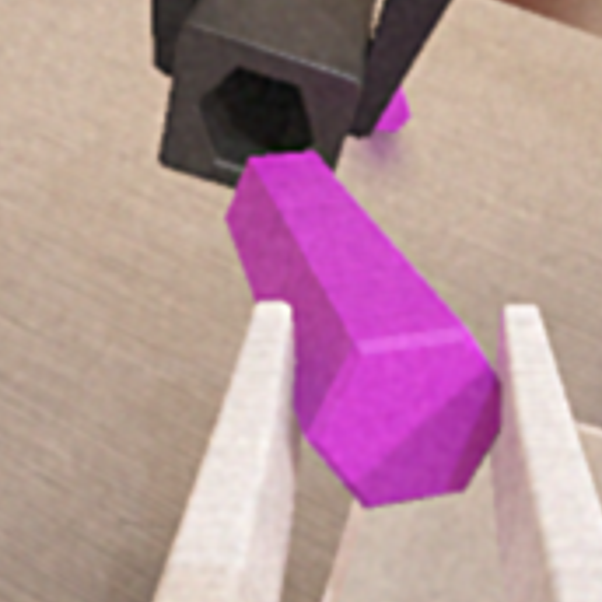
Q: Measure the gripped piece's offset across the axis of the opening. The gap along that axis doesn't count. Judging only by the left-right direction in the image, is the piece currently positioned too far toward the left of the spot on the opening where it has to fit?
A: No
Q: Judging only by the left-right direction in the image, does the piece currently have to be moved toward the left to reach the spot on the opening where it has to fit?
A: Yes
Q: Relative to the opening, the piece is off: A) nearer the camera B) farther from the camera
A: B
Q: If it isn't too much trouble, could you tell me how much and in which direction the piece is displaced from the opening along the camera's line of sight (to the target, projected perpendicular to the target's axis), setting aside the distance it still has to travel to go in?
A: 3.9 mm away from the camera
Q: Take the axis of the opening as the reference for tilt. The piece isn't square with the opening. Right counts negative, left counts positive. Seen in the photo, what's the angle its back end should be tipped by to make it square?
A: 11°
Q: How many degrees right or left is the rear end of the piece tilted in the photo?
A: 11° right.
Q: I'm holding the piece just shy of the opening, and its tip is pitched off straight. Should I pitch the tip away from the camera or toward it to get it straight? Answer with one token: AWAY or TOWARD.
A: TOWARD
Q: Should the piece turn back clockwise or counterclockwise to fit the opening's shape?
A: clockwise
